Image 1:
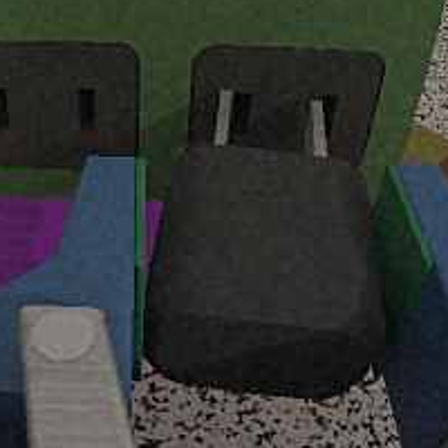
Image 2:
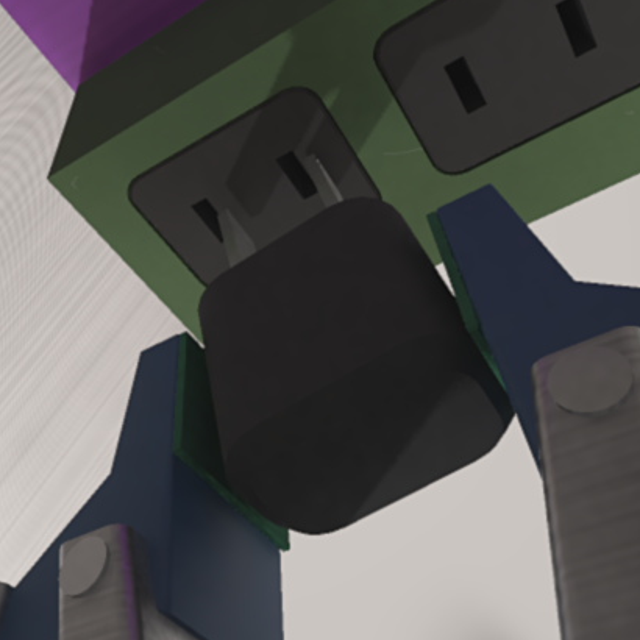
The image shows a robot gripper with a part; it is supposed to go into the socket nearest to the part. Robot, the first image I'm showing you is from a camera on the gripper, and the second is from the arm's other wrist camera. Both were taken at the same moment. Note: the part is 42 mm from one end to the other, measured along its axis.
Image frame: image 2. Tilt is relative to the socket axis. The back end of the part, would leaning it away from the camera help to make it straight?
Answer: Yes
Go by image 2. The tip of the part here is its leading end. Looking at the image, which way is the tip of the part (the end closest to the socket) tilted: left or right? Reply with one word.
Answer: left
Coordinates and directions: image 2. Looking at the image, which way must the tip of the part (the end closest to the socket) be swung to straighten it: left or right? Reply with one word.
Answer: right
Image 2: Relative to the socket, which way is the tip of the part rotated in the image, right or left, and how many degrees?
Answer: Left, 8 degrees
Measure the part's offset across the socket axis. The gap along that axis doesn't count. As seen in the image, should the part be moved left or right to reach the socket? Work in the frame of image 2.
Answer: Left
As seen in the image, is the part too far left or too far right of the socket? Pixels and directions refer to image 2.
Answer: Too far right
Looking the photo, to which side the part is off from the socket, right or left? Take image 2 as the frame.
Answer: Right
